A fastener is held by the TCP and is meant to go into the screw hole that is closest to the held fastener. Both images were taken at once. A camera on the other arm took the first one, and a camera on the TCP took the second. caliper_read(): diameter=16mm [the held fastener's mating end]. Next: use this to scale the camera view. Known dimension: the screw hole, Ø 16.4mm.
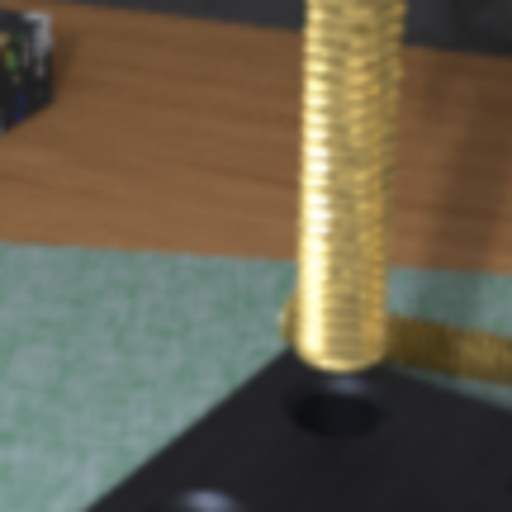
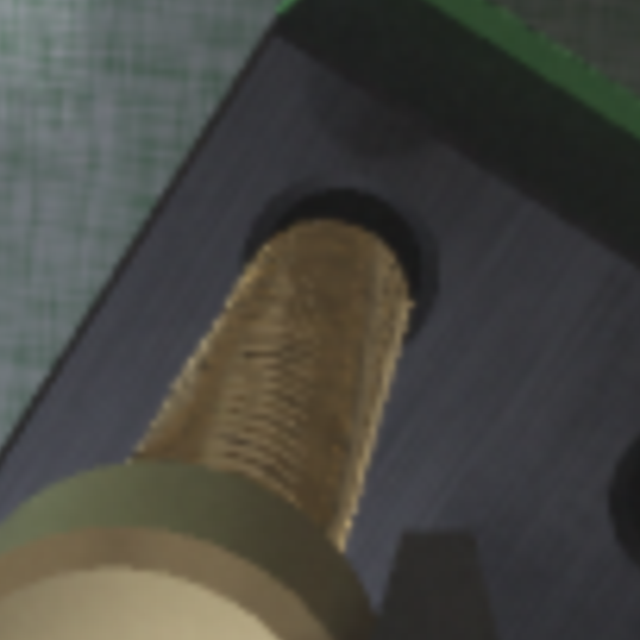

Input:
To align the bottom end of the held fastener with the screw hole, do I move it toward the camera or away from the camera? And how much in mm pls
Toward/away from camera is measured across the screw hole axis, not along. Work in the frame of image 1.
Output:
toward, 0.1 mm

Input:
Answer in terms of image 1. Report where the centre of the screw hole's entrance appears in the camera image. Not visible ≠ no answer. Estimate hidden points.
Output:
(337, 405)

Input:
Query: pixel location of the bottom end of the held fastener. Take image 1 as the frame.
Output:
(339, 348)

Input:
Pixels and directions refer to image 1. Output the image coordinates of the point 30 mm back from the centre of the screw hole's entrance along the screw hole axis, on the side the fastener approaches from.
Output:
(344, 259)

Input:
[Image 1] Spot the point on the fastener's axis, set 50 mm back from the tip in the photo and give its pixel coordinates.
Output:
(352, 87)

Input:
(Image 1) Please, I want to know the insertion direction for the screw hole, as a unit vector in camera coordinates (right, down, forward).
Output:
[0.01, 0.89, 0.46]

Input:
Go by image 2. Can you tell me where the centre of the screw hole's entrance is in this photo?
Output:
(340, 270)

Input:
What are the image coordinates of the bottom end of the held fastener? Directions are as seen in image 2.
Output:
(327, 297)

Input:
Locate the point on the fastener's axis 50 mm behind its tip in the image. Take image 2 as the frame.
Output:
(254, 464)

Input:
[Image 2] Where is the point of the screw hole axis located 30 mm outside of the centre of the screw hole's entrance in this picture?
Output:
(306, 349)

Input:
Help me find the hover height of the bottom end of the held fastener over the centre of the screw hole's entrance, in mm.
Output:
12.0 mm

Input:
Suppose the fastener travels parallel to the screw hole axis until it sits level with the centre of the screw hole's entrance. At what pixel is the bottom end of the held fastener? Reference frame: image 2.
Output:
(339, 268)

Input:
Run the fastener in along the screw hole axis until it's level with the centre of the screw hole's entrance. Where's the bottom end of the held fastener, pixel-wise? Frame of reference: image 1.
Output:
(336, 405)
